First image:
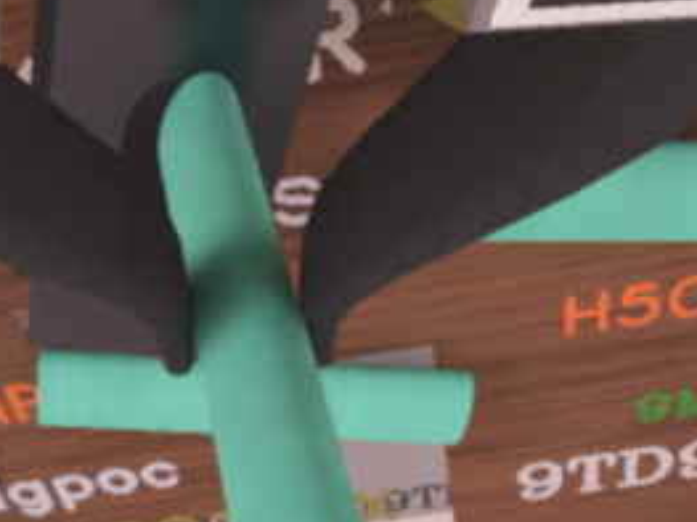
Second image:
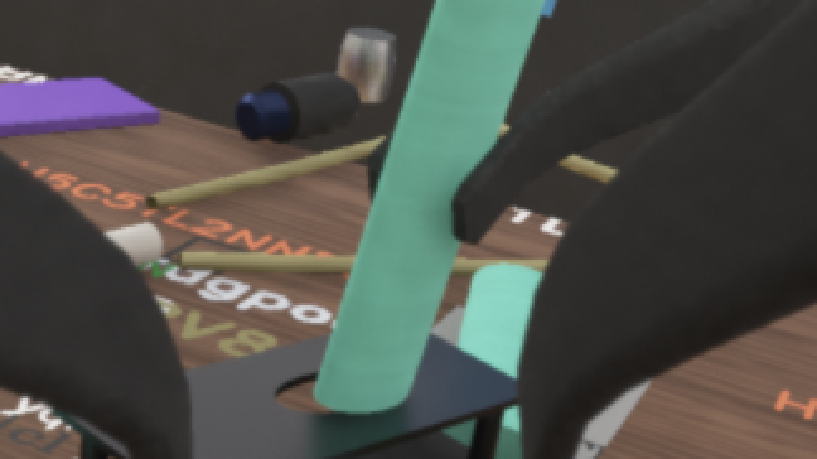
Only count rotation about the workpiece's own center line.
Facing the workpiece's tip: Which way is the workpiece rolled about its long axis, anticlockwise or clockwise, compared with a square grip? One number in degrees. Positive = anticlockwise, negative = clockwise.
12
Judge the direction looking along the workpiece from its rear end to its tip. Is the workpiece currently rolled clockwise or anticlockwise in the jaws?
Clockwise
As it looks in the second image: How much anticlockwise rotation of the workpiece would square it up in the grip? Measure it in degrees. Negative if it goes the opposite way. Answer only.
12
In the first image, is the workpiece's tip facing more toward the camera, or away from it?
Away
